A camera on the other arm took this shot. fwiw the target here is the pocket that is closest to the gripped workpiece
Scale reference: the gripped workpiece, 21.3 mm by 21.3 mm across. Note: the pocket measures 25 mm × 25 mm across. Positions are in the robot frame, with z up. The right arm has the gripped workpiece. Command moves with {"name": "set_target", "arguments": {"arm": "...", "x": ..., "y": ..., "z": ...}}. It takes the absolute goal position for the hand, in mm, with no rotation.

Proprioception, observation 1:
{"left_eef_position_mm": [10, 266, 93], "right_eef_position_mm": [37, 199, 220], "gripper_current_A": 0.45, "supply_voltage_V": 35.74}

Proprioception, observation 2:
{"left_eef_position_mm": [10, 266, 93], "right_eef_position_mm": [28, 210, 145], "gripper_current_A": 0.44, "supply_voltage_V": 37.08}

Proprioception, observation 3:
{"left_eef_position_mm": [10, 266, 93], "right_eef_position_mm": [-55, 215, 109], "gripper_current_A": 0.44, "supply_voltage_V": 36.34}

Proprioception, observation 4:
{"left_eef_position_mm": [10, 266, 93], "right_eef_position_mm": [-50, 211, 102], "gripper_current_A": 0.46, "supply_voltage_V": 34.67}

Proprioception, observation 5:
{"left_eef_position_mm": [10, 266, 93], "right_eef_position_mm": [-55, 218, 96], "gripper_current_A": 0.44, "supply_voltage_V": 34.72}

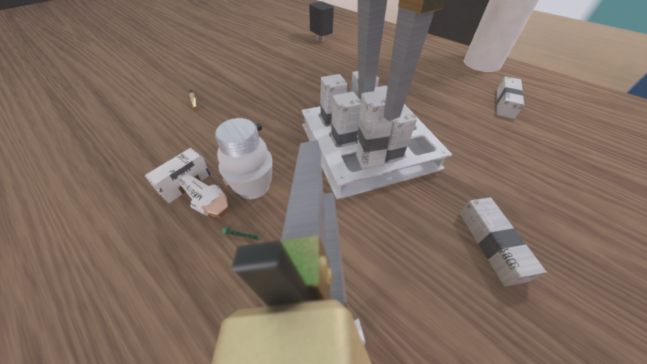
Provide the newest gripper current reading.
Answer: 0.44 A
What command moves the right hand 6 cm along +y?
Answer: {"name": "set_target", "arguments": {"arm": "right", "x": -55, "y": 278, "z": 96}}
